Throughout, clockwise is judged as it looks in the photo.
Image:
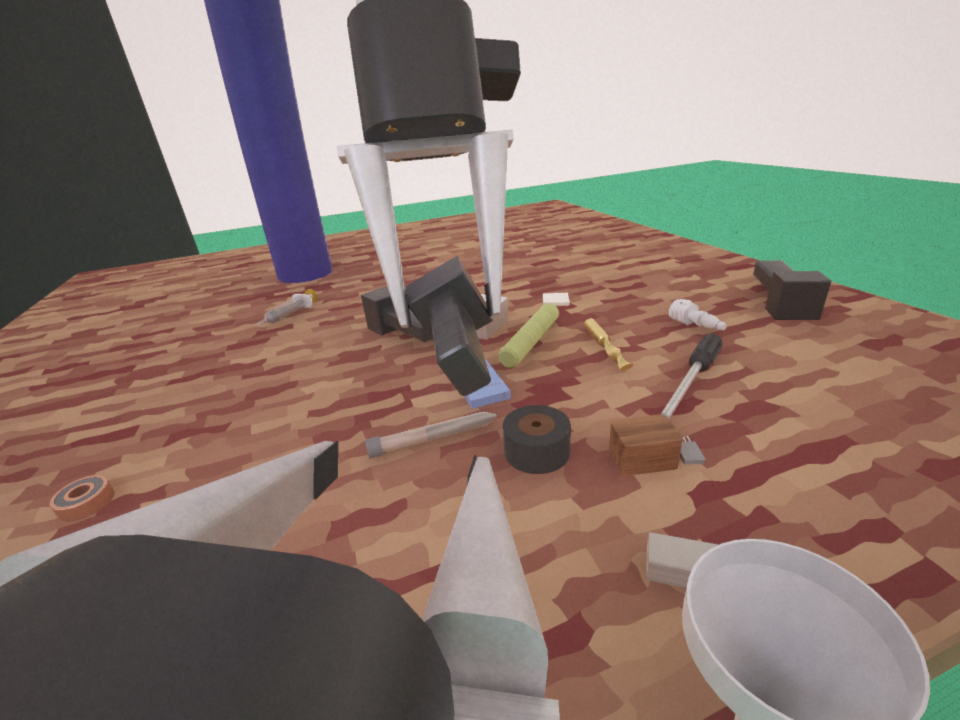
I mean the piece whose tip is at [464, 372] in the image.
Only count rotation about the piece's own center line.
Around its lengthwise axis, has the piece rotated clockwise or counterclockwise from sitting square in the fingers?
counterclockwise
